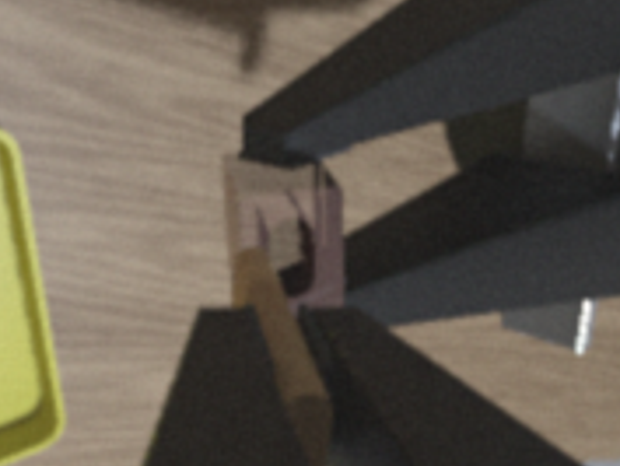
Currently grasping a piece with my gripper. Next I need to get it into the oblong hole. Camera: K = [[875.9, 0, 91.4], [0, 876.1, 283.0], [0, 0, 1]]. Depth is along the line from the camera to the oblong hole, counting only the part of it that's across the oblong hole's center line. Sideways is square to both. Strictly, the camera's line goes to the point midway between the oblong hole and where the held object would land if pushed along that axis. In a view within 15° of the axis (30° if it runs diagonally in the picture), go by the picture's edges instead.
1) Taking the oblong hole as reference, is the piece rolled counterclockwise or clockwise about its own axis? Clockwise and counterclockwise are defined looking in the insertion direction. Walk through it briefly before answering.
Across its tip, its midline runs from (231, 283) to (267, 283)
Matched to the oblong hole, that would run from (231, 285) to (267, 282)
So it's rolled about 6° clockwise
Final answer: clockwise
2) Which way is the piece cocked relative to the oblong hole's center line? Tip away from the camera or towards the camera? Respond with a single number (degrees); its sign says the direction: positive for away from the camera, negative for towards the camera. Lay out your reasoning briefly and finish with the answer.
If it were straight, the piece would be seen about 27° from end-on
It's seen about 27° from end-on
Its back end leans 27 - 27 = 0°
Final answer: 0
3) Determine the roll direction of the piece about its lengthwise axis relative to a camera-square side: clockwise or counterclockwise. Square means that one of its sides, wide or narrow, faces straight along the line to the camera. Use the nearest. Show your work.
Across its tip, its midline runs from (231, 283) to (267, 283)
Square to the camera, that would run from (232, 289) to (267, 278)
So it's rolled about 21° clockwise
Final answer: clockwise
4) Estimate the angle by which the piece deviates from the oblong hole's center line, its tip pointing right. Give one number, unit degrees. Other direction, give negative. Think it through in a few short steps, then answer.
Tip at (249, 283)
30 mm back along its center line: (287, 391)
If it were straight, that would be at (285, 392)
The difference has a component of 1.2 px right
At about 8.47 px/mm, that's 1.2 / 8.47 = 0.1 mm
Its back end leans asin(0.1 / 30) = 0° that way
Final answer: 0
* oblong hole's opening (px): (292, 258)
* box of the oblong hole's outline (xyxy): [269, 217, 314, 297]
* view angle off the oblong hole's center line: 26 deg
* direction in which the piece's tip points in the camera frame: [0.01, -0.43, 0.90]
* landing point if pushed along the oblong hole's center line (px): (241, 258)
